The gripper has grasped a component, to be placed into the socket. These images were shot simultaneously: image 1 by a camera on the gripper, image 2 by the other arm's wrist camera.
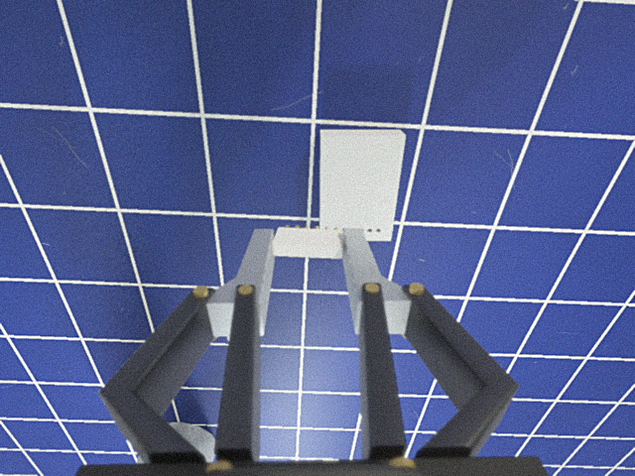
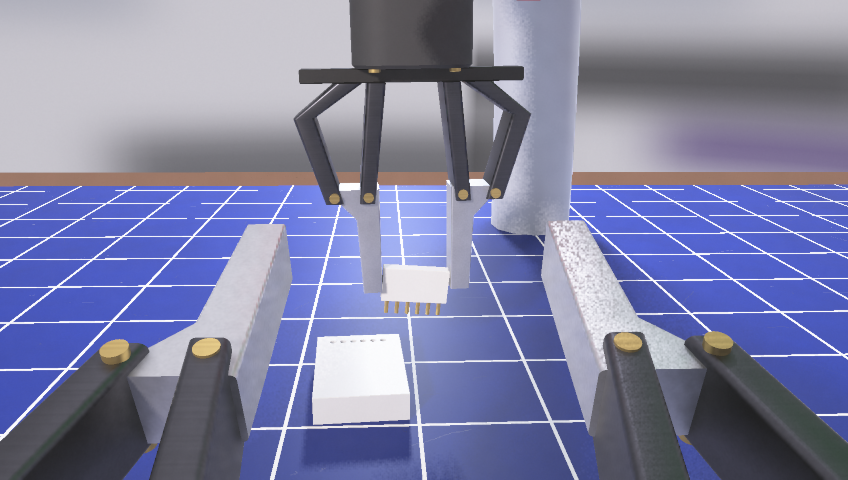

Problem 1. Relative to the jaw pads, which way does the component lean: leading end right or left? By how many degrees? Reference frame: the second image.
Left, 6°
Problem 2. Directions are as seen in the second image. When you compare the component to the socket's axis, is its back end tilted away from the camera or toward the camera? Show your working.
If it were straight, the component would be seen about 67° from end-on
It's seen about 65° from end-on
Its back end leans 67 - 65 = 2° toward the camera, so its leading end points away from the camera
=> Toward
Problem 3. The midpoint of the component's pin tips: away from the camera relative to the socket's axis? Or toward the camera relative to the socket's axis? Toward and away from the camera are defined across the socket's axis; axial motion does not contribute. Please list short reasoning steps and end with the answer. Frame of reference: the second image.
The second image: leading end at (411, 313), socket at (358, 340)
The first image: leading end at (311, 227), socket at (356, 230)
Let g be the gap along the axis, d the offset away from the second image's camera, and s the offset to the right in the second image
s ≈ 26.8 mm
In the second image it looks 12.5 mm out along the axis: 0.9 g + 0.43 d - 0.02 s = 12.5
In the first image it looks -6.7 mm out along the axis: 0.51 g + 0.82 d - 0.27 s = -6.7
Solving: g = 20.2 mm, d = -11.9 mm
=> Toward
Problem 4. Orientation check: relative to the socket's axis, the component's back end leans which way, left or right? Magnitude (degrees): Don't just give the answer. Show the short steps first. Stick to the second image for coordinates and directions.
Leading end at (411, 313)
20 mm back along its center line: (415, 275)
If it were straight, that would be at (412, 274)
The difference has a component of 3.6 px right
At about 2.09 px/mm, that's 3.6 / 2.09 = 1.7 mm
Its back end leans asin(1.7 / 20) = 5° that way, so its leading end points left
=> Right, 5°
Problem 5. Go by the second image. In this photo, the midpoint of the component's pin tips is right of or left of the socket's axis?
Right
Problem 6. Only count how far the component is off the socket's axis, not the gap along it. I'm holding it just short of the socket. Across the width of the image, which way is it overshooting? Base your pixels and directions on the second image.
To the right.
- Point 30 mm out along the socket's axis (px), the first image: (363, 260)
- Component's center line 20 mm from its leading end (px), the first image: (308, 247)
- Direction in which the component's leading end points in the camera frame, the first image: [0.09, -0.48, 0.87]
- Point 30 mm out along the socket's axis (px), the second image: (357, 286)
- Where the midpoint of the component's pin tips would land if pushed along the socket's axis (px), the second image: (411, 350)
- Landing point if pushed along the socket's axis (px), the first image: (312, 210)
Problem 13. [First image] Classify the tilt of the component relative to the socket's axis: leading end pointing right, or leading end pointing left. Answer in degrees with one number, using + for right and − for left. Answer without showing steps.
5
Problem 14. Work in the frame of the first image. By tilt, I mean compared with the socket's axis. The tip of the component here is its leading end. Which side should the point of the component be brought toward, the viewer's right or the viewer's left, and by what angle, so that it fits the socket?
The viewer's left, 5°
